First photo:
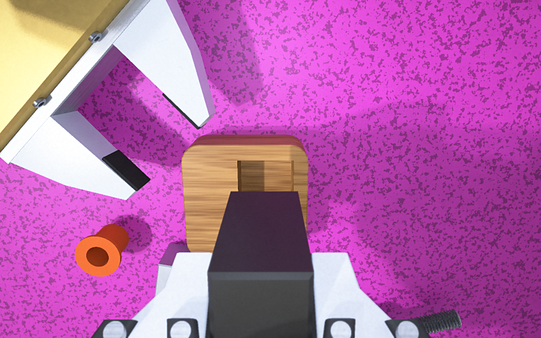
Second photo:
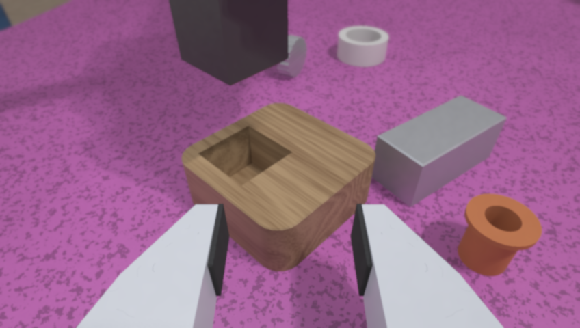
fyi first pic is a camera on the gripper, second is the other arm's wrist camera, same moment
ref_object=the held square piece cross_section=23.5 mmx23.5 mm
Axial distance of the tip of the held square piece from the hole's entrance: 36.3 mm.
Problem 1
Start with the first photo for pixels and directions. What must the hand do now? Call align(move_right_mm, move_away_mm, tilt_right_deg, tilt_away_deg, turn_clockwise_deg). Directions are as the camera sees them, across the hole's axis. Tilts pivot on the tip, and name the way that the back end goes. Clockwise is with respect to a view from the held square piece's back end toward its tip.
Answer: align(0.0, 0.0, 0, 0, 0)
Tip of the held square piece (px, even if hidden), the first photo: (264, 220)
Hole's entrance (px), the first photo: (265, 187)
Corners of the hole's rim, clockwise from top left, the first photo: (237, 160), (294, 160), (293, 213), (238, 213)
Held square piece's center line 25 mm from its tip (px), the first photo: (263, 255)
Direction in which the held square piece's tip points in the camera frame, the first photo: [0.00, -0.29, 0.96]
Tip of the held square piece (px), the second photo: (235, 62)
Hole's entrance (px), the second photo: (245, 152)
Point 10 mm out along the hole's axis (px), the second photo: (242, 131)
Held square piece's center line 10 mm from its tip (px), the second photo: (231, 30)
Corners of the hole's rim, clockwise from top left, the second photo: (197, 153), (248, 125), (292, 152), (241, 185)
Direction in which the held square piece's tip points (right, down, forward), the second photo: [0.01, 0.76, 0.65]
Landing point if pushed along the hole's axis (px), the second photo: (245, 152)
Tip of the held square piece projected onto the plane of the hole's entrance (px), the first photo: (265, 187)
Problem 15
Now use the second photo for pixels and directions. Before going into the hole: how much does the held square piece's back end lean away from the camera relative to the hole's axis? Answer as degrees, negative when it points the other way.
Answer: 0.0
